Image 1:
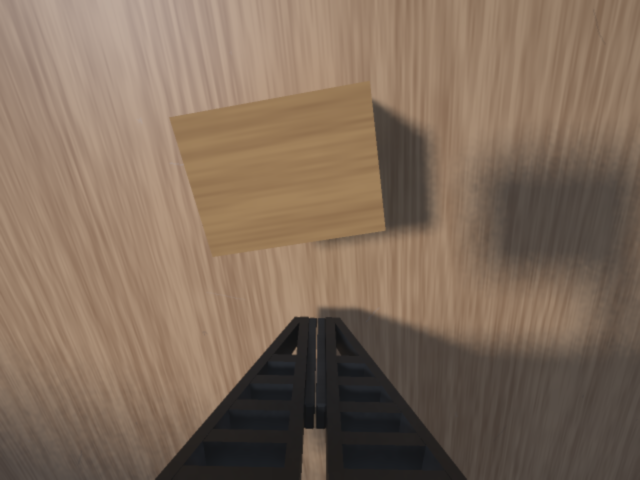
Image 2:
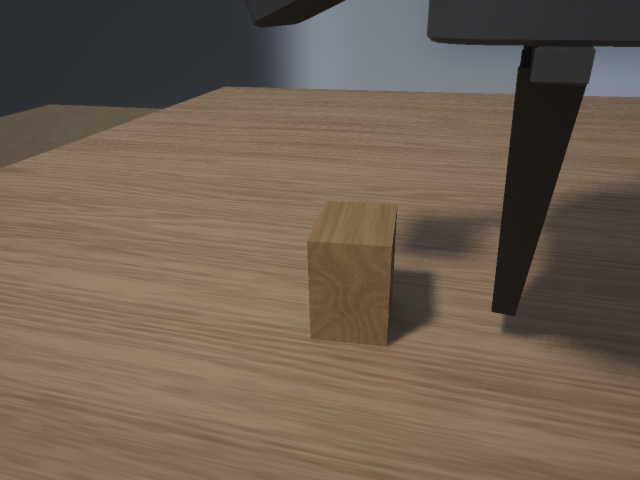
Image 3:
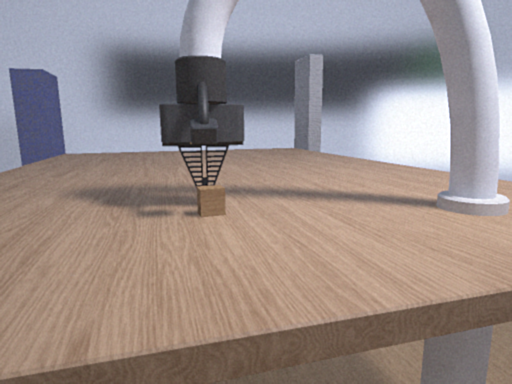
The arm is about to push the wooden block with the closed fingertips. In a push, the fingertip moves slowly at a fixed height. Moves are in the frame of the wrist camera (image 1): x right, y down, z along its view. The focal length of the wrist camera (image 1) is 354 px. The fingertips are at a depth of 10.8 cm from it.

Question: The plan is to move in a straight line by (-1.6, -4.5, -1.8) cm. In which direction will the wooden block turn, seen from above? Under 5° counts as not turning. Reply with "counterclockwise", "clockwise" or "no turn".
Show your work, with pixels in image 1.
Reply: The push goes from (317, 327) to (254, 166).
In image 1, it goes mostly up.
The center of mass is at (292, 159). Projected to the push's height, it's at (294, 155).
The push's line passes left of the center of mass.
Pushing up, left of the center of mass, turns it clockwise.
Answer: clockwise

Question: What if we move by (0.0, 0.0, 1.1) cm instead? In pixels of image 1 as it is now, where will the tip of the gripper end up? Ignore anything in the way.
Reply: (317, 319)

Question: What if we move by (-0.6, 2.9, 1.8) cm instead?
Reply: (301, 396)

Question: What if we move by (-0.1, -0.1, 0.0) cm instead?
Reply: (314, 325)

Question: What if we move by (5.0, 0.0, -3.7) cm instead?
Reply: (567, 373)

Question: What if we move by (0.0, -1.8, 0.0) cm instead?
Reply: (317, 268)

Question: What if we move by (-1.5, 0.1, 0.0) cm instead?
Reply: (268, 331)
